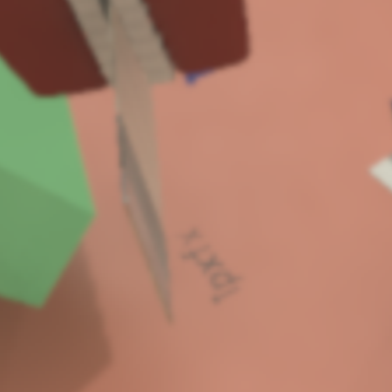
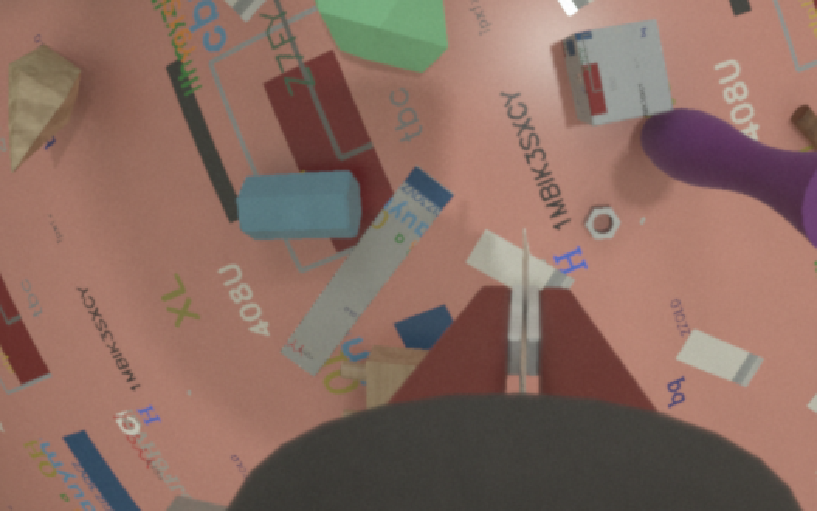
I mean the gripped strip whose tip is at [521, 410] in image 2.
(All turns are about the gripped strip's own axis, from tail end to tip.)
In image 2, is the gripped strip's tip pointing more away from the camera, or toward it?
Away
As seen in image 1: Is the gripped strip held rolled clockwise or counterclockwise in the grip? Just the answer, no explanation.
Clockwise
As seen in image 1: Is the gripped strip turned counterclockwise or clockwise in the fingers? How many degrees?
Clockwise, 4°
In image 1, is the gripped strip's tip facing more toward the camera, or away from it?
Toward
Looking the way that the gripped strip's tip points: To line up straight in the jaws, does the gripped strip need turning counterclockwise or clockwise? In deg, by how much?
Clockwise, 4°
